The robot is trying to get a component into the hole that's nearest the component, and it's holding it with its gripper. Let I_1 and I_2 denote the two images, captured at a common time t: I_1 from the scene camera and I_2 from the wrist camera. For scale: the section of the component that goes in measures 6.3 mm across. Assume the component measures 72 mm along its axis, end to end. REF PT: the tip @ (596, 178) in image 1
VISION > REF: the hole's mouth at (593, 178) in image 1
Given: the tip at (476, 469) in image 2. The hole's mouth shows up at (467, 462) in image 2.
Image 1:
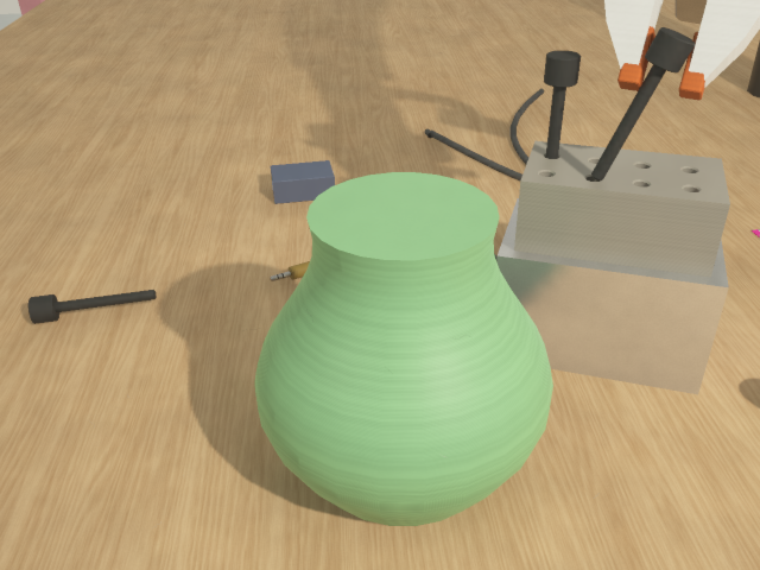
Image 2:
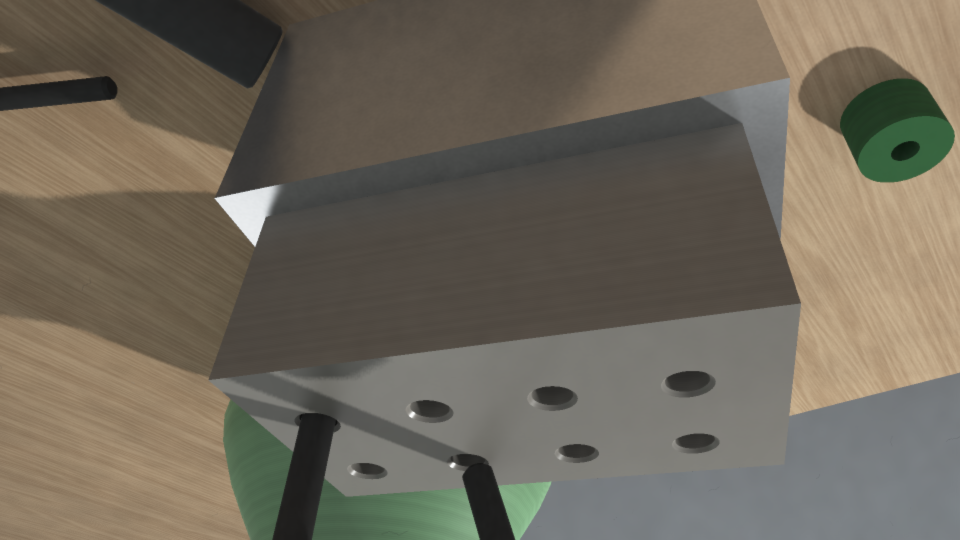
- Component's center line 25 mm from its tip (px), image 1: (622, 132)
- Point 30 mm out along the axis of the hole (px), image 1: (602, 118)
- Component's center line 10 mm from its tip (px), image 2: (489, 514)
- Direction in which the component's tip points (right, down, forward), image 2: [-0.27, -0.64, 0.72]
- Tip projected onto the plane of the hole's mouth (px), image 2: (476, 465)
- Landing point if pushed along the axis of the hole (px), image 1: (596, 179)

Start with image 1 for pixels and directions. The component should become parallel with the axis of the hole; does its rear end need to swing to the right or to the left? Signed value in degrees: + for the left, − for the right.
20

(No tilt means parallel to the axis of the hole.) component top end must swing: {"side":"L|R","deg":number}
{"side":"L","deg":20}

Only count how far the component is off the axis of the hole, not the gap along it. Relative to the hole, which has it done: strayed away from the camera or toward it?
toward

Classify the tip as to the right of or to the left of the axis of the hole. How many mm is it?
1.4 mm right

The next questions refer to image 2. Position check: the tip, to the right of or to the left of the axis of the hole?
Right

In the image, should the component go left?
Yes
